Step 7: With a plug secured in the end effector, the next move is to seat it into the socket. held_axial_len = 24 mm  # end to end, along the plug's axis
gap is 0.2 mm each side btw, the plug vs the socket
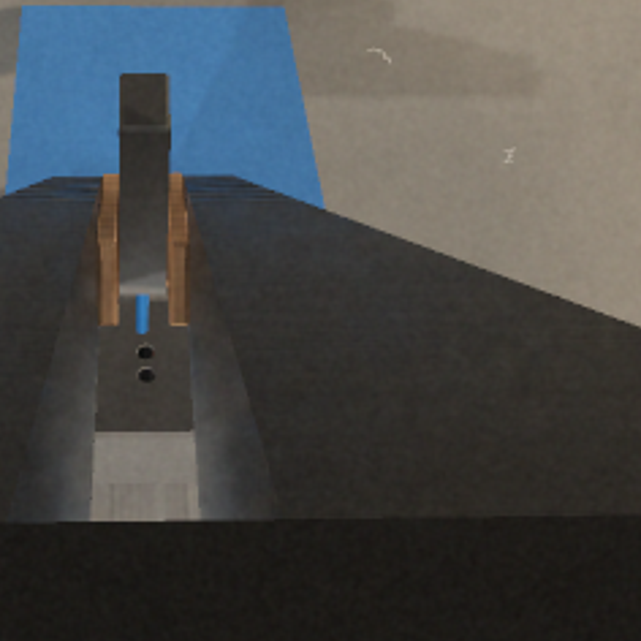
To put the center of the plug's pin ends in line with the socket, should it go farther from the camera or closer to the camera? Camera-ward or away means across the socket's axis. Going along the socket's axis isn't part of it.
Farther

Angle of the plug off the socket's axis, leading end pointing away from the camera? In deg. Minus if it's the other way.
1

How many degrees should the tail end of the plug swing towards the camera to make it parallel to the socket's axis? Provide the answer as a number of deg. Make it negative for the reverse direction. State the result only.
-1

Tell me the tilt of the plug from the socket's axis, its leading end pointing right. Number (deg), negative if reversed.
1

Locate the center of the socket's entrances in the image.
x=146, y=362

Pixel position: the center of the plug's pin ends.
x=142, y=316

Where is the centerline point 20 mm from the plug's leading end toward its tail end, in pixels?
x=144, y=139

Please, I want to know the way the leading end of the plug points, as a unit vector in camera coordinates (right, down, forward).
[-0.02, 0.75, 0.67]

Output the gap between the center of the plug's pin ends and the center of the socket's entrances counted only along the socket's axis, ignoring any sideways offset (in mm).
9.4 mm

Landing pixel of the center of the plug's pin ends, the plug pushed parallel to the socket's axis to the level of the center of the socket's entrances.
x=139, y=386

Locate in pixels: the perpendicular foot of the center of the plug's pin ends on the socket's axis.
x=148, y=293

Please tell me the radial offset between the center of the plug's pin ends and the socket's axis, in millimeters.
2.6 mm
